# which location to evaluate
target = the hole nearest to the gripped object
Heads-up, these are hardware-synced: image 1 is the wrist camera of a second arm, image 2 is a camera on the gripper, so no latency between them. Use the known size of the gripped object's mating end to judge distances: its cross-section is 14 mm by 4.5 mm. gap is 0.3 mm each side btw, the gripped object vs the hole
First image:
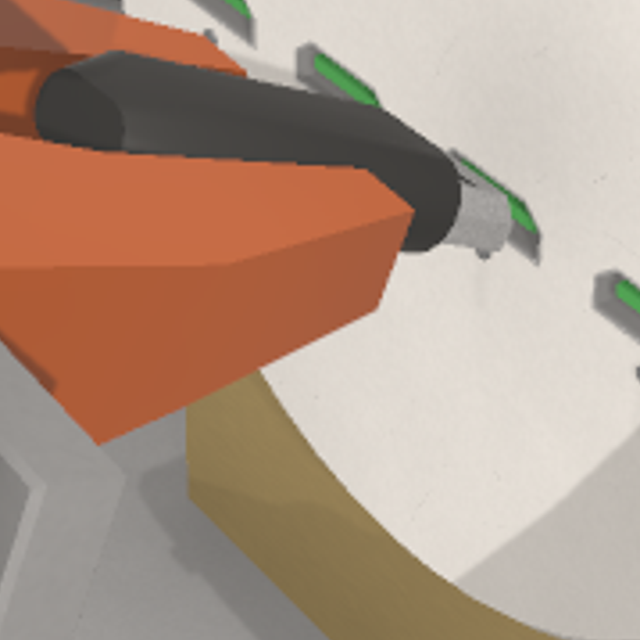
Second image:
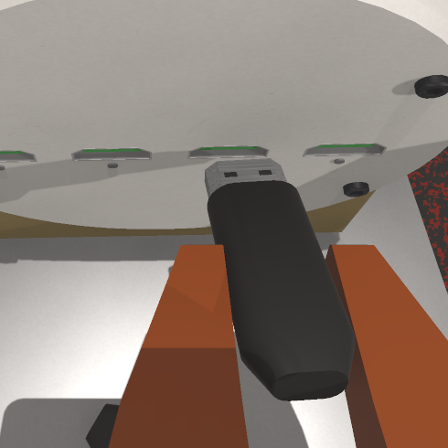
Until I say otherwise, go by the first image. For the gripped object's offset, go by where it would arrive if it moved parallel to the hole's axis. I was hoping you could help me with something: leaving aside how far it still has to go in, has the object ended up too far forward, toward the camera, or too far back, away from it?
forward
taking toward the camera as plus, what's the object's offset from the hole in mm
+4.0 mm
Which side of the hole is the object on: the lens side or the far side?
the lens side
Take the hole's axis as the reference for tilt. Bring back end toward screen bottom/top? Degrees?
Toward screen bottom, 19°
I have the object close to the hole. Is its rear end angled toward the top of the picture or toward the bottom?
Top
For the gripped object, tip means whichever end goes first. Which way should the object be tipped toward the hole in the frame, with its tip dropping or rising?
rising
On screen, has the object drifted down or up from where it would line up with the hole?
Up
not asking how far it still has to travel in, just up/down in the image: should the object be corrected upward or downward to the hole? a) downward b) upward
a
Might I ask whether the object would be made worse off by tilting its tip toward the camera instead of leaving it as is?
No
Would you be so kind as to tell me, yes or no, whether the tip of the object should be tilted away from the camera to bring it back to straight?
No
